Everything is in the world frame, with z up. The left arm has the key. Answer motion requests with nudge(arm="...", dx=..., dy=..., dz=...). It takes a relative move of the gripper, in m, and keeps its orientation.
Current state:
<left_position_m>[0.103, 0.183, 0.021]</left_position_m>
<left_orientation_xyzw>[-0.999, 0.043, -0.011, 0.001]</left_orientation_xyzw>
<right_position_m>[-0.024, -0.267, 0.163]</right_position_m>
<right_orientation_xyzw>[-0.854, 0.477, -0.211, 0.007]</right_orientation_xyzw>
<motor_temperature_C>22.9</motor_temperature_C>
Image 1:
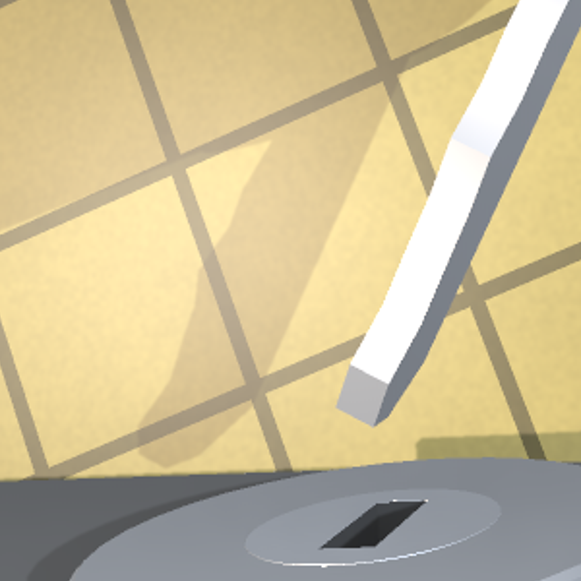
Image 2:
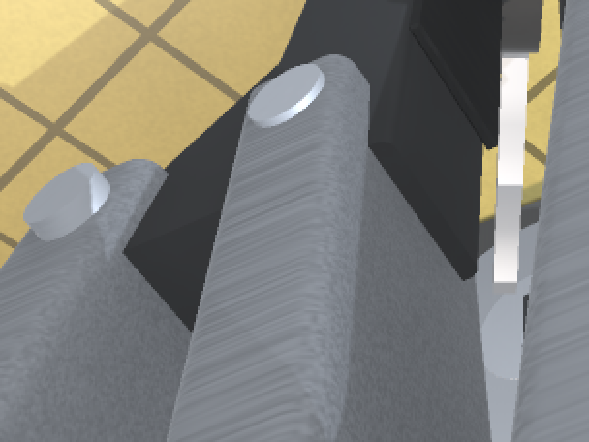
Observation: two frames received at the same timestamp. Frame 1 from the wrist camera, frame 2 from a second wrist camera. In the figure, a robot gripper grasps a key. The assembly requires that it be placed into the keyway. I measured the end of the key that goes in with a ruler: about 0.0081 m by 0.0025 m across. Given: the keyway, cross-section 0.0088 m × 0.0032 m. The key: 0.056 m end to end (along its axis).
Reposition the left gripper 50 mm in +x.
nudge(arm="left", dx=0.050, dy=0.000, dz=0.000)
